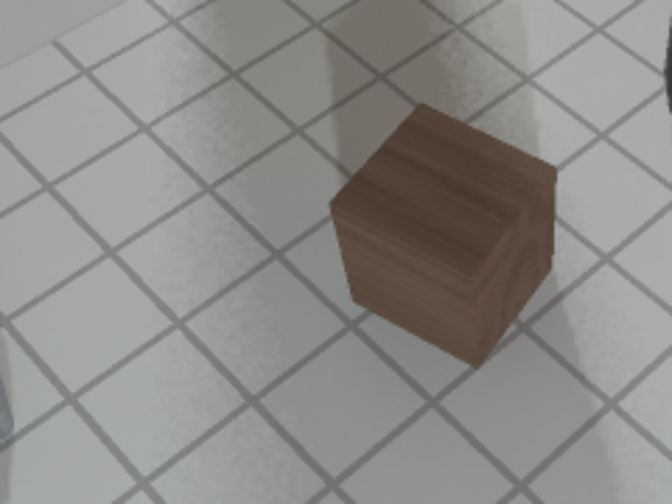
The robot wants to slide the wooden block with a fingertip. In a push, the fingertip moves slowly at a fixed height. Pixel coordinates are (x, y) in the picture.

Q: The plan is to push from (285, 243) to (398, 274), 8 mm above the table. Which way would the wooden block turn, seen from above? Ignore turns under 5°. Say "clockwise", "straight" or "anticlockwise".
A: anticlockwise
